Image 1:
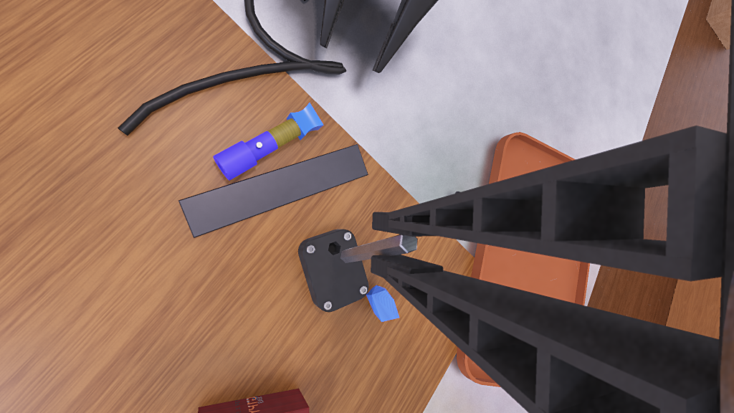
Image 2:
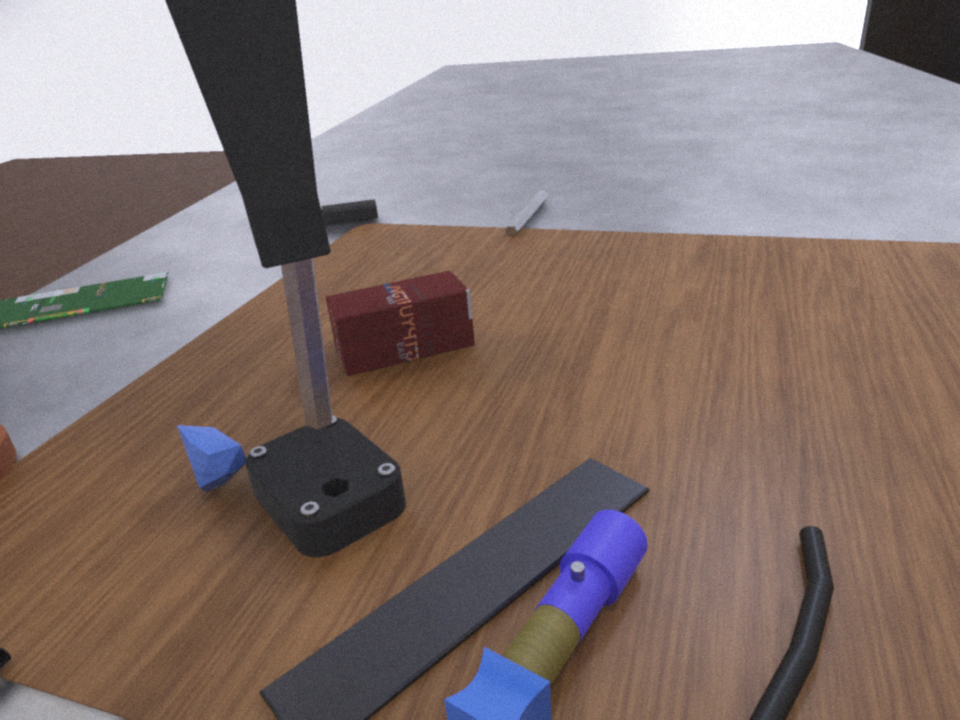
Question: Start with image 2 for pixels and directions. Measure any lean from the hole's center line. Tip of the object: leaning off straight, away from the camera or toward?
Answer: Away

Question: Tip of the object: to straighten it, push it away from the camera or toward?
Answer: Toward

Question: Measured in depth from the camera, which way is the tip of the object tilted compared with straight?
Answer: Away from the camera

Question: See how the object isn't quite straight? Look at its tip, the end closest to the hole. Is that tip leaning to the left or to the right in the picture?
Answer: Left

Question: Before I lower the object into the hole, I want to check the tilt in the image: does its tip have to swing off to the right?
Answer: Yes

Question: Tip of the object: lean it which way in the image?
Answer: Right

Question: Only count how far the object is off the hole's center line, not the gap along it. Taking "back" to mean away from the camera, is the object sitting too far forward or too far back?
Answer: too far back

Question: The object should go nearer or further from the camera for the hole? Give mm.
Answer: Nearer, 3.4 mm.

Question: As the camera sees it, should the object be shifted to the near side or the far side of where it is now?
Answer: the near side
